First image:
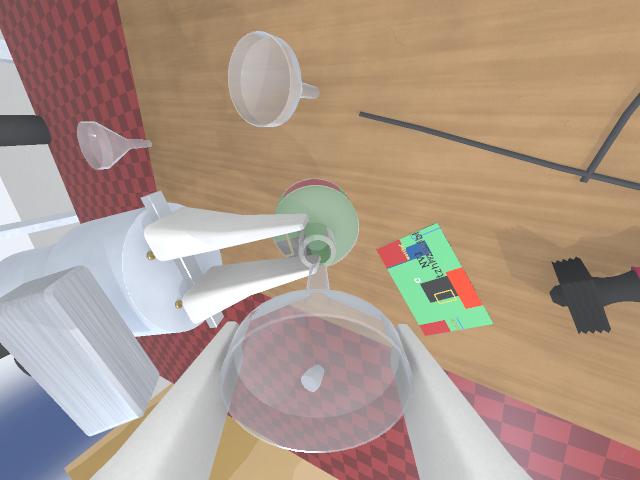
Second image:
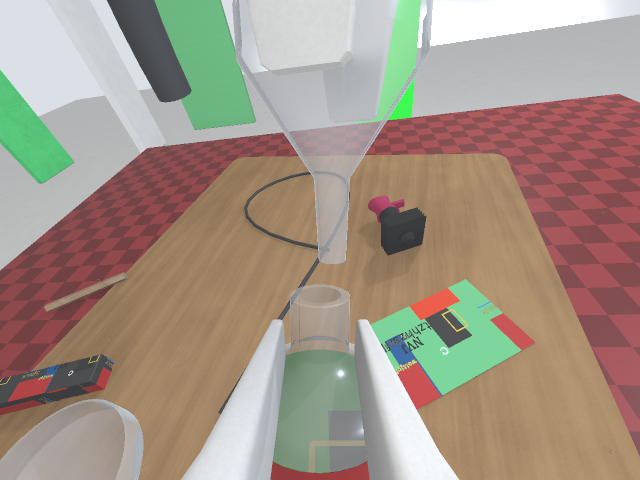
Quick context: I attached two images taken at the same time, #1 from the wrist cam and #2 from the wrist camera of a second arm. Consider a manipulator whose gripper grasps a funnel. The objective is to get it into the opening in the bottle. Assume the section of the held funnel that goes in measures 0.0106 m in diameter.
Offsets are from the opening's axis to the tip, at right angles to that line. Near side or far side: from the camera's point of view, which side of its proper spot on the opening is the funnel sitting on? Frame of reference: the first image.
Far side
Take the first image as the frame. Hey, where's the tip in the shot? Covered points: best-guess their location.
[318, 270]
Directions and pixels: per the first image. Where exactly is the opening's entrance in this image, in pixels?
[317, 252]
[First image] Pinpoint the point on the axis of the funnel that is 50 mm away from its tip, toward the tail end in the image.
[316, 349]
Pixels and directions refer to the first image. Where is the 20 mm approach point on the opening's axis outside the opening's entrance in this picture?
[319, 271]
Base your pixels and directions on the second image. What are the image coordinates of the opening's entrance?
[319, 294]
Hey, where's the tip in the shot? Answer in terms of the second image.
[332, 259]
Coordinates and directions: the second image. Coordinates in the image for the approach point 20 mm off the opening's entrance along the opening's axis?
[319, 233]
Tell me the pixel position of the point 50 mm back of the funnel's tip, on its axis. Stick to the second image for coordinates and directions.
[331, 84]
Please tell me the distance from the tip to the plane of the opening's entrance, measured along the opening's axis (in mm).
11.8 mm
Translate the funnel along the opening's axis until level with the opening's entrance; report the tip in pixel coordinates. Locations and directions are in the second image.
[331, 295]
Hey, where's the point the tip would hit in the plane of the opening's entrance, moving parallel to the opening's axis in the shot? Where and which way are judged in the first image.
[317, 259]
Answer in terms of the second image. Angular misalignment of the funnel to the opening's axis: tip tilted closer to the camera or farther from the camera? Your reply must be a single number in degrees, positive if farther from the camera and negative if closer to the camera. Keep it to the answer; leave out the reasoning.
+2
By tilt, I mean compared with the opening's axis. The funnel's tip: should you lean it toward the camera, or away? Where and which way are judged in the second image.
toward
